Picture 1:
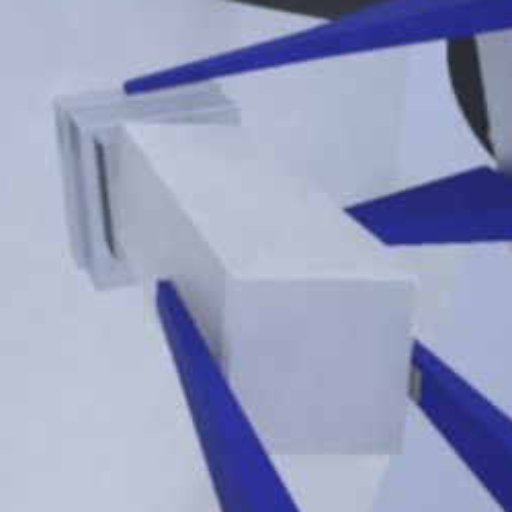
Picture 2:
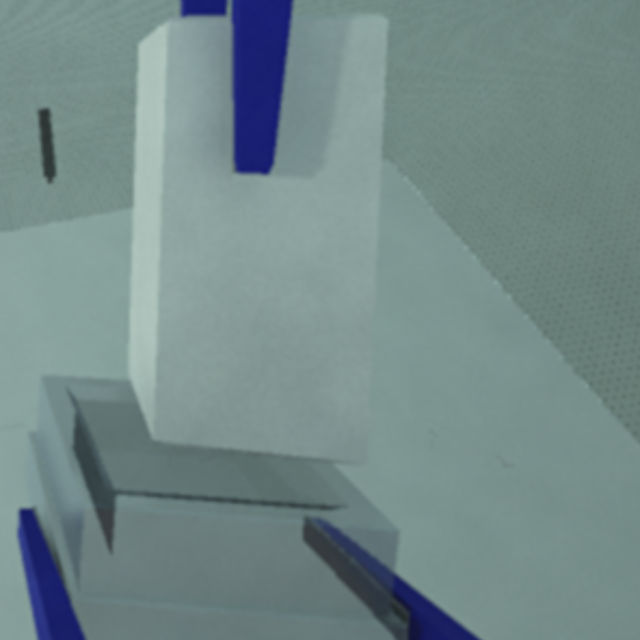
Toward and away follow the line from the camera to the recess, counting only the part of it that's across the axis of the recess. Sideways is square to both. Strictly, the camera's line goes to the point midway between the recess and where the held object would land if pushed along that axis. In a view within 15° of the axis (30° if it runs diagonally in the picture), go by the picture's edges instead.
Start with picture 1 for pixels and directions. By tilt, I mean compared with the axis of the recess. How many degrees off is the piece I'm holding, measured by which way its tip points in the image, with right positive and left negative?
4°
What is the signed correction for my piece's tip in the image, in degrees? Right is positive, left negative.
-4°
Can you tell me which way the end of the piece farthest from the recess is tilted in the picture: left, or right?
Left
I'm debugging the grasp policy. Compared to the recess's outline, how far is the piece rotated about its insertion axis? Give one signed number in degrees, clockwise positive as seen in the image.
8°
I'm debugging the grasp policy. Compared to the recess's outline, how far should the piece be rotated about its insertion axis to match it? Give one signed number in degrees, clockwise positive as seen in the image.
-8°
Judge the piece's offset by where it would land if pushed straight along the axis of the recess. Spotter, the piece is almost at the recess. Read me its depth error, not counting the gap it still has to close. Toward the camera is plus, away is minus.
+5 mm
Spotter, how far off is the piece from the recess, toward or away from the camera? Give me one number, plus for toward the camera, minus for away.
+5 mm
